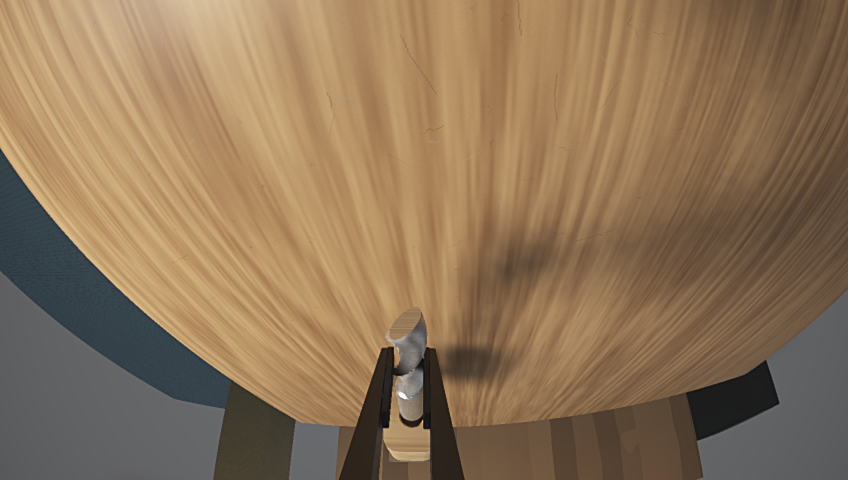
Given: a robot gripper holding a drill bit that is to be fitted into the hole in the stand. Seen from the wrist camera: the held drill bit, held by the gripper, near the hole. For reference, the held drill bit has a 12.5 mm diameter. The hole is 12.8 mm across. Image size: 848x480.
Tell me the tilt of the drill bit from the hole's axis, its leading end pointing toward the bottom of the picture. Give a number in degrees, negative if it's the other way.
0

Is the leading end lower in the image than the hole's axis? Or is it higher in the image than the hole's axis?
Higher

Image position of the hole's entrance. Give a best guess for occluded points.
(412, 415)

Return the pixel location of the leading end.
(411, 410)

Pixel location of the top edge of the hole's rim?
(412, 404)

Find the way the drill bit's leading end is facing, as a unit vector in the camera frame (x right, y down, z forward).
[-0.01, 0.65, 0.76]

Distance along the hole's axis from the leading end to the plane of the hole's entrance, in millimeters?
Unclear from nearly end-on: probably 3 to 24 mm. A side view would settle it.

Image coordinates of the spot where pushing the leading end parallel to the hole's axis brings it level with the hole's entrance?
(412, 413)

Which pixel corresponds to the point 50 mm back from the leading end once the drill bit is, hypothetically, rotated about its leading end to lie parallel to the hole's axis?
(409, 381)
